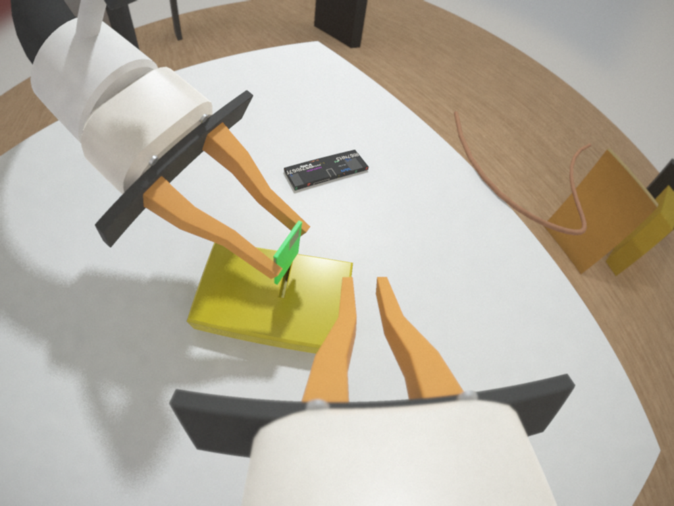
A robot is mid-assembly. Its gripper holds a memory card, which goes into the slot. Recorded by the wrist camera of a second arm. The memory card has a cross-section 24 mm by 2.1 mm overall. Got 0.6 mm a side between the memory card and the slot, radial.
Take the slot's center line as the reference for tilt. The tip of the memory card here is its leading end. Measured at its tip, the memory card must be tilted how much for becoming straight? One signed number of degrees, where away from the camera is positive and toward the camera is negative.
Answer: -3°
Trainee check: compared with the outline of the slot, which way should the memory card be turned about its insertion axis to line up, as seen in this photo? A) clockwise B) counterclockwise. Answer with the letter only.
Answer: B
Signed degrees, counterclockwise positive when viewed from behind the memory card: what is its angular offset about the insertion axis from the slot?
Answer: -19
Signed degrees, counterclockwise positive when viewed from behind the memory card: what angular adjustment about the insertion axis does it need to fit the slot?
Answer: +19
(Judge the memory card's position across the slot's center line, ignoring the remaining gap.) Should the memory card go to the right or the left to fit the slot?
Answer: It should go to the left.
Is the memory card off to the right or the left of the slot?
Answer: It's off to the right.
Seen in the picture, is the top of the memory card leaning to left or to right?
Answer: right
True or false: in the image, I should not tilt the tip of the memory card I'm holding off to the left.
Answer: True
